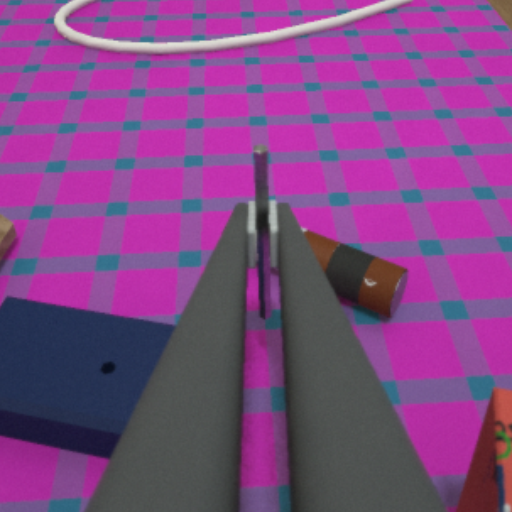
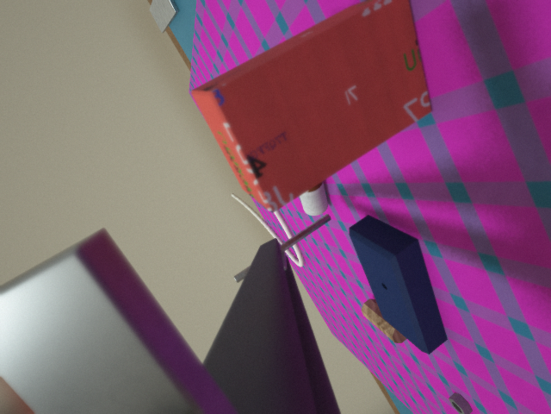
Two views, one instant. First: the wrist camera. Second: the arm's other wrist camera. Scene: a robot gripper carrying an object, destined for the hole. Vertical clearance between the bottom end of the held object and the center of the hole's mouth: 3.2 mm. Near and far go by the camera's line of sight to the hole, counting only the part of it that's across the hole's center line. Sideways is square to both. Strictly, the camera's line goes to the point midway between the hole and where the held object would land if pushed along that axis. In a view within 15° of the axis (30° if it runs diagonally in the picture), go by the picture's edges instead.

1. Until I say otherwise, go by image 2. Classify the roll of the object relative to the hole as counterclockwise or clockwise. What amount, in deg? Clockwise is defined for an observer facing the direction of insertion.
Can't tell exactly from this view: somewhere between 8° clockwise and 27° counterclockwise. A closer look or another angle would help.

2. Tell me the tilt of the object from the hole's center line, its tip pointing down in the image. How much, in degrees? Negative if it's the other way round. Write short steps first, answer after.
Tip at (329, 216)
50 mm back along its center line: (236, 279)
If it were straight, that would be at (236, 278)
The difference has a component of 0.4 px down in the image
At about 2.32 px/mm, that's 0.4 / 2.32 = 0.2 mm
Its tail end leans asin(0.2 / 50) = 0° that way
Final answer: 0
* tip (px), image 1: (265, 314)
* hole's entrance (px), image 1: (108, 367)
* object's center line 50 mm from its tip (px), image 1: (260, 149)
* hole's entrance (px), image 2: (384, 286)
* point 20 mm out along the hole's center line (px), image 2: (349, 312)
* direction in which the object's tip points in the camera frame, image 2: [0.83, -0.54, 0.16]
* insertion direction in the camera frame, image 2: [0.83, -0.53, 0.19]
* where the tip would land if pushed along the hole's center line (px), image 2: (334, 212)
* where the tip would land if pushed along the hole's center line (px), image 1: (265, 323)
